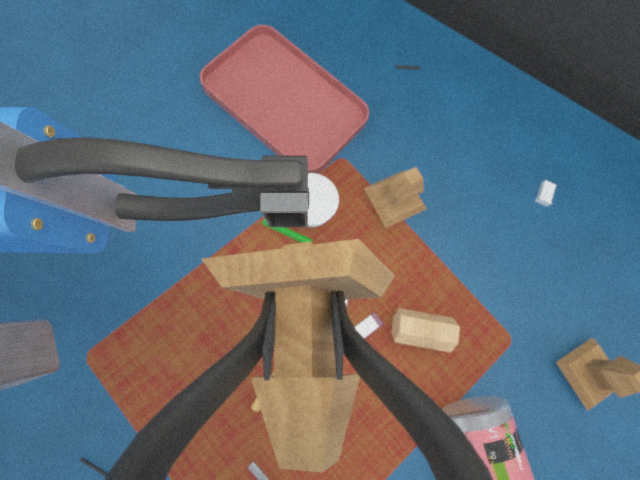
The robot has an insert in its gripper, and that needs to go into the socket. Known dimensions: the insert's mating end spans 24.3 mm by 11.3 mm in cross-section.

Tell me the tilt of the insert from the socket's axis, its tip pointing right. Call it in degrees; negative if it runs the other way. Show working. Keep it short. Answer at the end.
Tip at (308, 251)
50 mm back along its center line: (309, 388)
If it were straight, that would be at (308, 386)
The difference has a component of 0.8 px right
At about 2.78 px/mm, that's 0.8 / 2.78 = 0.3 mm
Its back end leans asin(0.3 / 50) = 0° that way
Answer: 0
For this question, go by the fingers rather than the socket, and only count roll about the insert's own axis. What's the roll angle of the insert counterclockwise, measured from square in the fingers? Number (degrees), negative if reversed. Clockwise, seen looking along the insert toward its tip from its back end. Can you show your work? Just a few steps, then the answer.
Across its tip, its midline runs from (295, 252) to (321, 249)
Square in the fingers, that would run from (294, 251) to (322, 251)
So it's rolled about 22° counterclockwise
Answer: +22
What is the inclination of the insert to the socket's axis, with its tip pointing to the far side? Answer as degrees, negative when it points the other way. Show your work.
If it were straight, the insert would be seen about 82° from end-on
It's seen about 74° from end-on
Its back end leans 82 - 74 = 8° to the near side, so its tip points to the far side
Answer: +8
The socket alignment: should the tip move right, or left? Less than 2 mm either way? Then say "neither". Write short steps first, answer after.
Tip at (308, 251), socket at (286, 220)
Gap along the axis ≈ 15.8 mm
Pushed straight in, it lands at (308, 211)
Its miss has a component of 21.8 px right
Scale that way ≈ 2.4 px/mm
Offset = 21.8 / 2.4 = 9.1 mm
Answer: Left
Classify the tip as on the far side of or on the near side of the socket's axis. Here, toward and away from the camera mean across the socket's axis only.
Near side
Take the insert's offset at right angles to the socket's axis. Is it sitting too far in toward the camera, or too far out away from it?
Too far in toward the camera
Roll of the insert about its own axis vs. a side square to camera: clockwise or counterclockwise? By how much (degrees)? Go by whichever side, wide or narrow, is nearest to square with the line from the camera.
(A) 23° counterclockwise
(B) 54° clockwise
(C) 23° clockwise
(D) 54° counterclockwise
A
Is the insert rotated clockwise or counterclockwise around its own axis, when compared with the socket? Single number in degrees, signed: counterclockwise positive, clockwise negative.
+22
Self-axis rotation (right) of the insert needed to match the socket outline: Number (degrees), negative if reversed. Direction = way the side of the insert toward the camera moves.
+22
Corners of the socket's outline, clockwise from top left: (266, 213), (302, 213), (303, 226), (272, 226)
